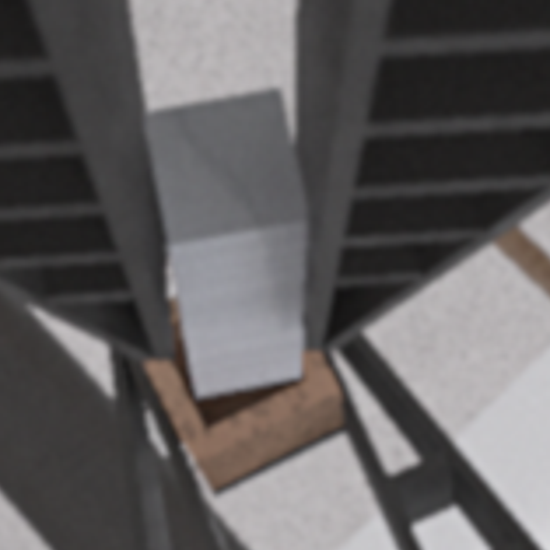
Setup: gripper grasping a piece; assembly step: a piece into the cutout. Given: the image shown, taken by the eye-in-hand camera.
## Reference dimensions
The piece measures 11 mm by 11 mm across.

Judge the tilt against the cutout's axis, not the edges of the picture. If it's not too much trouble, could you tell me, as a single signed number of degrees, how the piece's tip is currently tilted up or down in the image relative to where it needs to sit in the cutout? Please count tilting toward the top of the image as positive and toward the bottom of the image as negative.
-2°

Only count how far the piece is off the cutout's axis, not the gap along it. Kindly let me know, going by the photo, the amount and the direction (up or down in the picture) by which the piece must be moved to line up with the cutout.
Down, 0.8 mm

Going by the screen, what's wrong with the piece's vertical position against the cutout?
It's high

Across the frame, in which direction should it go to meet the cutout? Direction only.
left

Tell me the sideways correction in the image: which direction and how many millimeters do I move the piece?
Left, 1.1 mm

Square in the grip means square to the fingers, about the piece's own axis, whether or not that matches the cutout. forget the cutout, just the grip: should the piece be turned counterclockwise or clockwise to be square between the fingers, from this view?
clockwise

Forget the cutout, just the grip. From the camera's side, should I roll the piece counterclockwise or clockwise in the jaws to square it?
clockwise

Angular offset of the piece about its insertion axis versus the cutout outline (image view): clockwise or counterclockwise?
clockwise

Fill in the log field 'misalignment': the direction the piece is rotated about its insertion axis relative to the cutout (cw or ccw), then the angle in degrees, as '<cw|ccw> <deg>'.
cw 15

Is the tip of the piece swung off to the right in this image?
No.
